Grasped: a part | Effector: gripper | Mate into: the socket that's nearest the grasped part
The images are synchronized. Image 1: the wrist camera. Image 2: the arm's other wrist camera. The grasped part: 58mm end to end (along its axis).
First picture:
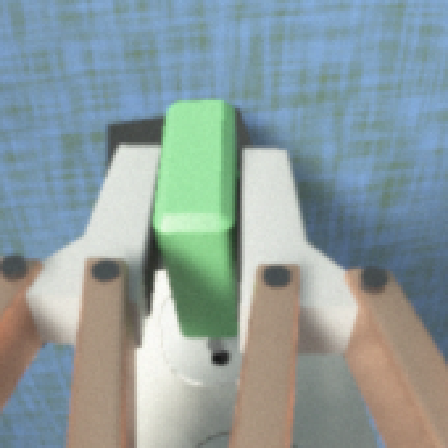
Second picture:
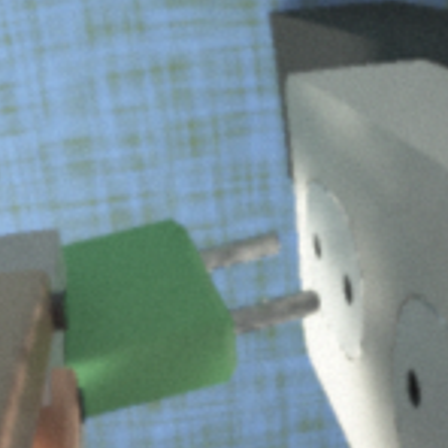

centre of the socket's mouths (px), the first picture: [215, 328]
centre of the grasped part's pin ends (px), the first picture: [217, 314]
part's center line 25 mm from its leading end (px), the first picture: [209, 256]
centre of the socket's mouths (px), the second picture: [331, 266]
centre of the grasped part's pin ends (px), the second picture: [296, 269]
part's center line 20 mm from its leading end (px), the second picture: [188, 296]
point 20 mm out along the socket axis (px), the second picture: [222, 283]
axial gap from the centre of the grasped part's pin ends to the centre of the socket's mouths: 7 mm
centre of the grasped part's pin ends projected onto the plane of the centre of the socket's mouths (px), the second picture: [331, 263]
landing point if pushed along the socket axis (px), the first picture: [218, 329]
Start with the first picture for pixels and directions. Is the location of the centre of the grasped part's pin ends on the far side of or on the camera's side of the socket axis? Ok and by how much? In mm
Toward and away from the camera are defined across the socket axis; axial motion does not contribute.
0 mm
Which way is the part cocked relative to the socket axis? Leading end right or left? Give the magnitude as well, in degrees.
1° right
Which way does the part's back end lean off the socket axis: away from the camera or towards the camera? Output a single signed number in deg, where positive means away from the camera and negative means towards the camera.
-7
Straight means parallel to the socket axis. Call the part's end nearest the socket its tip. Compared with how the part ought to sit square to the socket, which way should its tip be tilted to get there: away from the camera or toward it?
Toward it
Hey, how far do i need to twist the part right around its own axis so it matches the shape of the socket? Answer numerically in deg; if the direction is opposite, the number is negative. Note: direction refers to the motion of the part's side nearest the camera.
11
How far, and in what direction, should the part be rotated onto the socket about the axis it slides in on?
11 degrees counterclockwise
